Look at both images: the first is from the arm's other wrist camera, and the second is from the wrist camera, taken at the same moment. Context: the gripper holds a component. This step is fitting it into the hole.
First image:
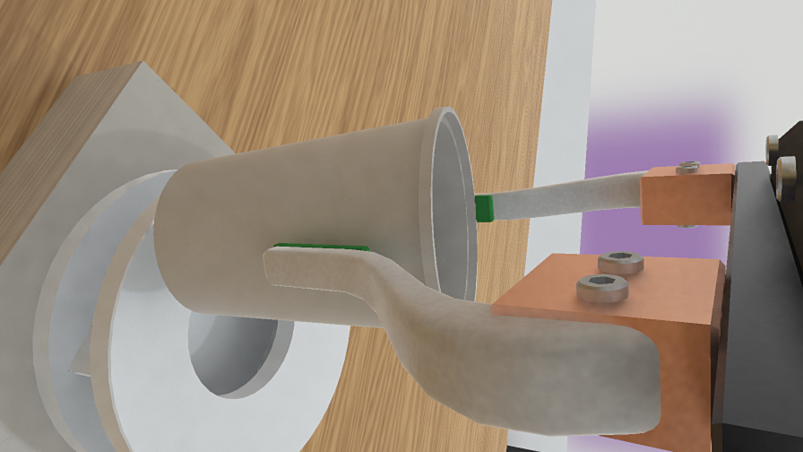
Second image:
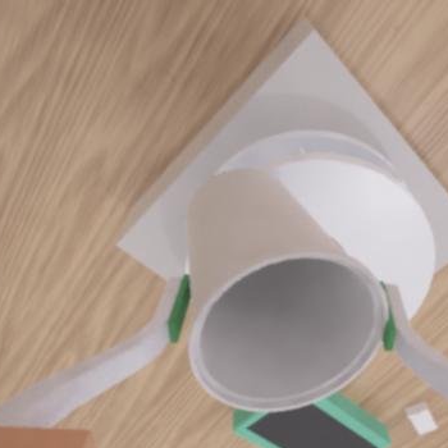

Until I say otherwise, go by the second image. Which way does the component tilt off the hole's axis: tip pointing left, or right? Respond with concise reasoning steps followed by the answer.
Tip at [241, 221]
50 mm back along its center line: [283, 319]
If it were straight, that would be at [241, 324]
The difference has a component of 42.2 px right
At about 4.31 px/mm, that's 42.2 / 4.31 = 9.8 mm
Its rear end leans asin(9.8 / 50) = 11° that way, so its tip points left
Final answer: left
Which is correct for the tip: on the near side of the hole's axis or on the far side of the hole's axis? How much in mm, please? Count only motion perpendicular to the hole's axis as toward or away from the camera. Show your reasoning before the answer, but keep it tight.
The second image: tip at [241, 221], hole at [295, 276]
The first image: tip at [210, 236], hole at [247, 323]
Let g be the gap along the axis, d the offset away from the second image's camera, and s the offset to the right in the second image
s ≈ -16.9 mm
In the second image it looks -19.5 mm out along the axis: 0.57 g + 0.82 d + 0.07 s = -19.5
In the first image it looks -18.4 mm across the axis (down is positive): 0.85 d - 0.52 s = -18.4
Solving: g = 13.9 mm, d = -32.0 mm
Final answer: near side, 32.0 mm
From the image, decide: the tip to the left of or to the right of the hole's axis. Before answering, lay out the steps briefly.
Tip at [241, 221], hole at [295, 276]
Gap along the axis ≈ 13.7 mm
Pushed straight in, it lands at [241, 202]
Its miss has a component of 47.2 px left
Scale that way ≈ 2.8 px/mm
Offset = 47.2 / 2.8 = 16.9 mm
Final answer: left
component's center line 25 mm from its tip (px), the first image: [308, 231]
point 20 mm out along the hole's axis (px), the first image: [303, 330]
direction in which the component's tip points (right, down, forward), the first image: [-0.95, 0.05, 0.29]
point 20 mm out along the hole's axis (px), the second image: [300, 308]
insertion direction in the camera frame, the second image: [-0.04, -0.62, 0.79]
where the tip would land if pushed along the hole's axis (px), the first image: [170, 236]
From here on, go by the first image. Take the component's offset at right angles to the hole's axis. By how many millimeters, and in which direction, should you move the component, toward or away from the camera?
29.2 mm away from the camera
